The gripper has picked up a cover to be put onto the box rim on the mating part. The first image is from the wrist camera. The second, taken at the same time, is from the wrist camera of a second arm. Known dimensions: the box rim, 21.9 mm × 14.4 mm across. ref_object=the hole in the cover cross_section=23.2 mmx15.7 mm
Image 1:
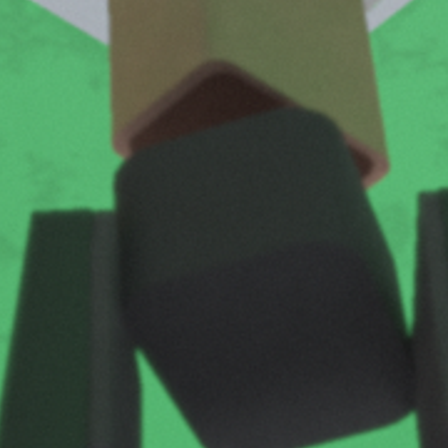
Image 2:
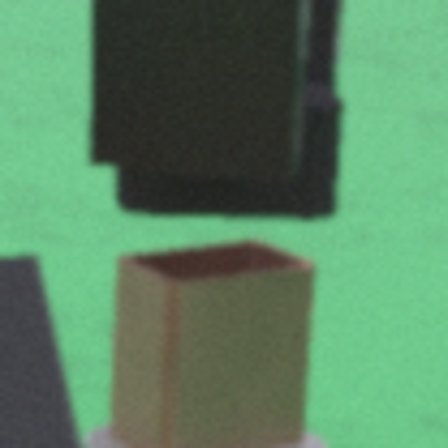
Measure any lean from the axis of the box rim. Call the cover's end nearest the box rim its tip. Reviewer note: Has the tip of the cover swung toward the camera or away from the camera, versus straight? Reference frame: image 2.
The tip has swung 2° toward the camera.
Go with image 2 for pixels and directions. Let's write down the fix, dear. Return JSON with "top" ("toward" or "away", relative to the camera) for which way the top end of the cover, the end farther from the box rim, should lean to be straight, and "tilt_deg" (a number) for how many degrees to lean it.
{"top": "toward", "tilt_deg": 2}
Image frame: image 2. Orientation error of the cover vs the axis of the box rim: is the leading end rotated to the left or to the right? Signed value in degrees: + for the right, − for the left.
0
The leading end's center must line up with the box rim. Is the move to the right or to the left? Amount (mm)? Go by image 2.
0.5 mm left
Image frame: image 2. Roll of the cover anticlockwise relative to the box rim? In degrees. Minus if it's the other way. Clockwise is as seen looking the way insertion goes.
-29
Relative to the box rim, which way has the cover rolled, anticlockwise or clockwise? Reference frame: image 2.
clockwise
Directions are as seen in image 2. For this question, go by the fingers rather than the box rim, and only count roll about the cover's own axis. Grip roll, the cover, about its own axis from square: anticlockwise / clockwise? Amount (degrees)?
15° anticlockwise
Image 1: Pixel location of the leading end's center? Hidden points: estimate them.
[260, 226]
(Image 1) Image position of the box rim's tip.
[253, 156]
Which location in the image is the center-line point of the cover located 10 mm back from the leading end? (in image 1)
[273, 321]
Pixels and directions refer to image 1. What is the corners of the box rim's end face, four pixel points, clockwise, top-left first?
[100, 146], [215, 51], [400, 166], [286, 248]
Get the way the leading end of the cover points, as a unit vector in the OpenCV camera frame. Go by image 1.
[-0.12, -0.76, 0.64]
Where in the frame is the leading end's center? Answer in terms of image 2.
[222, 202]
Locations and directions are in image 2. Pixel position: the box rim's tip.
[216, 260]
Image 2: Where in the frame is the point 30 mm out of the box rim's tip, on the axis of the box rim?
[229, 21]
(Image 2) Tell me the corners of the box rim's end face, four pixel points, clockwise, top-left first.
[109, 255], [256, 237], [323, 265], [171, 285]
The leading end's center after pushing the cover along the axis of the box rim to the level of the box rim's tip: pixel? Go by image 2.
[219, 260]
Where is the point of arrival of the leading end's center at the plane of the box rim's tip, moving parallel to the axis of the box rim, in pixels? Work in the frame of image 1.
[254, 159]
